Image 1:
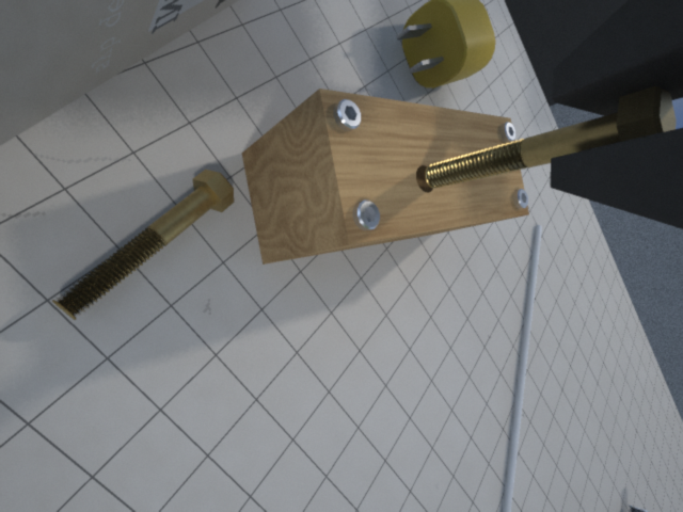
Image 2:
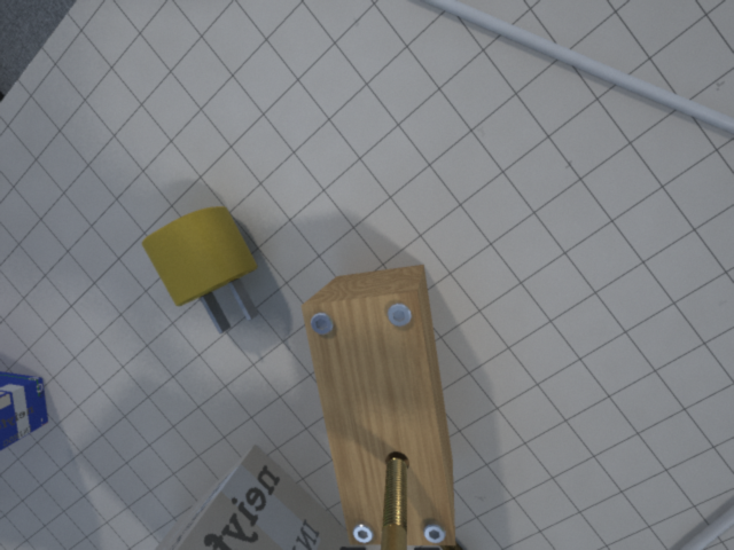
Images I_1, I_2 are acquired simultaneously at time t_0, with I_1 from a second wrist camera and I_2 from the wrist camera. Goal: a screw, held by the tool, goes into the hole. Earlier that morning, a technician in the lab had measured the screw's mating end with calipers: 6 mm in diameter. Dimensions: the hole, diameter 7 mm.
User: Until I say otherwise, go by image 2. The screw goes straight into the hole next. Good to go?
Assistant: No. Swing the screw's rear end 5° left, pivoting on its tip. Then slide it straight in.
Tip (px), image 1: (432, 176)
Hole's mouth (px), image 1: (425, 179)
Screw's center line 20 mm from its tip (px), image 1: (510, 157)
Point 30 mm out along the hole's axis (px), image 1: (549, 134)
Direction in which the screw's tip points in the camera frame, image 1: [-0.61, 0.03, 0.79]
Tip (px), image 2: (396, 467)
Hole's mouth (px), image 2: (397, 462)
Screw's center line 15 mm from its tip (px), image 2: (395, 506)
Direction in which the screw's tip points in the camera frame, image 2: [0.09, -0.20, 0.97]
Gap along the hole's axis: 2.2 mm
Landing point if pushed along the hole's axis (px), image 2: (397, 462)
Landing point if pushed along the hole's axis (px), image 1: (425, 179)
